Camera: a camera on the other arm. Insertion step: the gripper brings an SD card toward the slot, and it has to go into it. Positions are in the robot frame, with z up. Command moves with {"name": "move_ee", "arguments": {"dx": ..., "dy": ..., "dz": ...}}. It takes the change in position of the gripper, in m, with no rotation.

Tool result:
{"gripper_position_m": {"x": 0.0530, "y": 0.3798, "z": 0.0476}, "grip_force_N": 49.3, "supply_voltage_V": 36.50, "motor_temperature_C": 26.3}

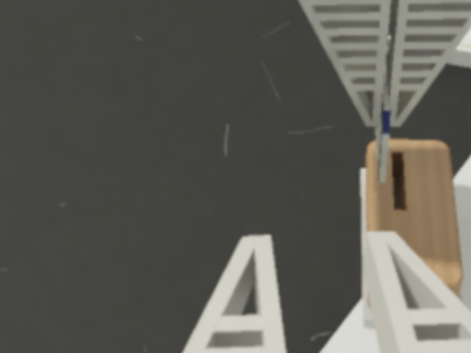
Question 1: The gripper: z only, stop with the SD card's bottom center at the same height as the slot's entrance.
{"name": "move_ee", "arguments": {"dx": 0.0000, "dy": 0.0000, "dz": -0.0081}}
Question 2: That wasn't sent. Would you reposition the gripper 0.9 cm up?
{"name": "move_ee", "arguments": {"dx": 0.0000, "dy": 0.0000, "dz": 0.0090}}
